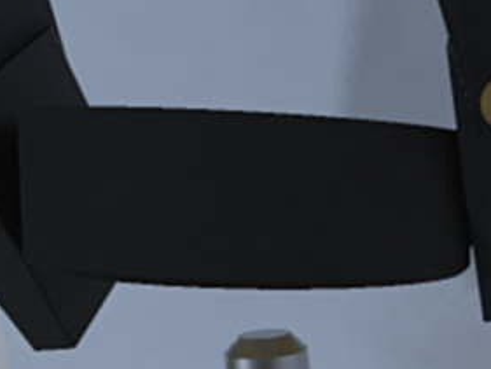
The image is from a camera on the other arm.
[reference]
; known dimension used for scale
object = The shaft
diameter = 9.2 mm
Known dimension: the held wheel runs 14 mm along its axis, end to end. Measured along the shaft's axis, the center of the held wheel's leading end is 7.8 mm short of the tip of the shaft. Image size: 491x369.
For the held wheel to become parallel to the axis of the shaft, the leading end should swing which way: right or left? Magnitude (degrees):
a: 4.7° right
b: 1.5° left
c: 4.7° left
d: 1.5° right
a
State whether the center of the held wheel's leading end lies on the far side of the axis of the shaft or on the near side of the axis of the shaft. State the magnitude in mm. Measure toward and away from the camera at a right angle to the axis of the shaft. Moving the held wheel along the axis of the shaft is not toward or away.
0.1 mm to the near side
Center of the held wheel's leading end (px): [258, 262]
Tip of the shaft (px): [264, 333]
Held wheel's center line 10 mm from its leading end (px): [259, 167]
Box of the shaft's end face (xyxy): [238, 328, 290, 338]
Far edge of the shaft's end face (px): [264, 329]
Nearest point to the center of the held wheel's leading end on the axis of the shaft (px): [259, 261]
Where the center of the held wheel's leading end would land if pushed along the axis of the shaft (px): [264, 333]
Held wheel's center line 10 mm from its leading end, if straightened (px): [251, 167]
